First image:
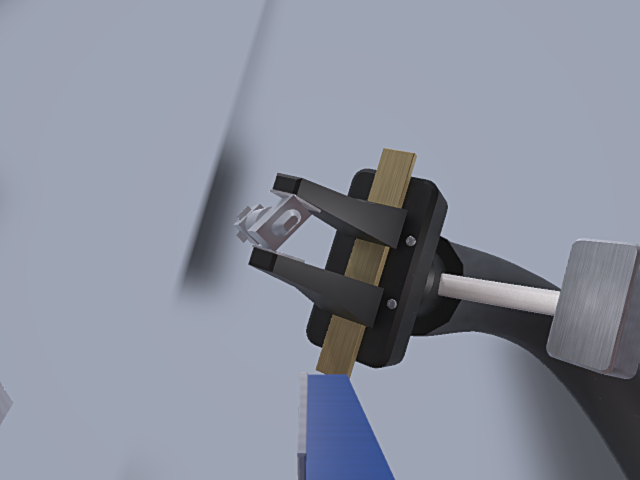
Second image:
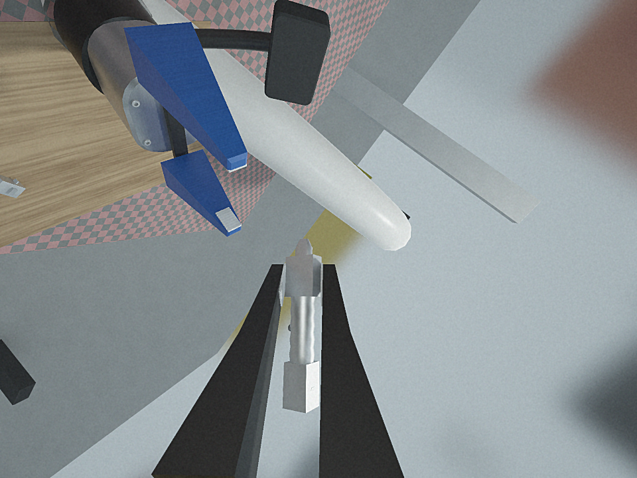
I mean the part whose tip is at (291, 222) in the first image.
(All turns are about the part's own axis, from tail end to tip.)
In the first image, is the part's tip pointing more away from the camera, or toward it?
Toward
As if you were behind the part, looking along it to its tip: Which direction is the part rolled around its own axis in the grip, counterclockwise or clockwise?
Counterclockwise
